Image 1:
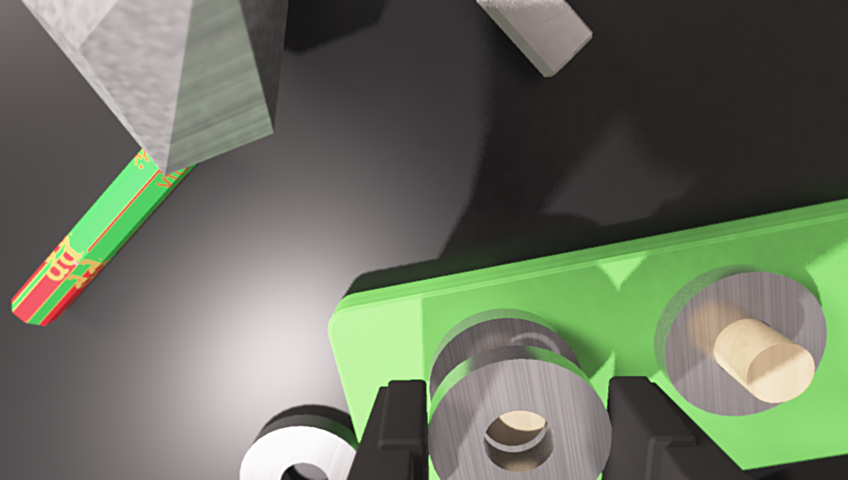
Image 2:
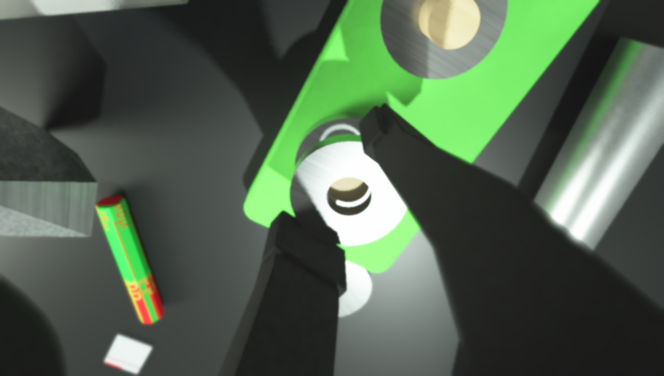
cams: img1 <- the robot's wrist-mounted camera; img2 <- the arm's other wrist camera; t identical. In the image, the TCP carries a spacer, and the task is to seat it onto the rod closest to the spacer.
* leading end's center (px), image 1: (514, 423)
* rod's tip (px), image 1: (513, 418)
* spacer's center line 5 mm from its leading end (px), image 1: (518, 441)
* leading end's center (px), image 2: (348, 187)
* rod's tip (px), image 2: (348, 184)
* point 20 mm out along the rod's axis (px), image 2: (351, 225)
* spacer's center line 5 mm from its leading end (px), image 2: (349, 196)
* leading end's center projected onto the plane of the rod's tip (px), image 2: (348, 184)
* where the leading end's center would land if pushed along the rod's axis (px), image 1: (513, 418)
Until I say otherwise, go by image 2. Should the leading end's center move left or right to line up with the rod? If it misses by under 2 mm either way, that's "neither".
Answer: neither
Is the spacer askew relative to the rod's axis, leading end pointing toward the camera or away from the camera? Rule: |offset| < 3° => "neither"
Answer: neither
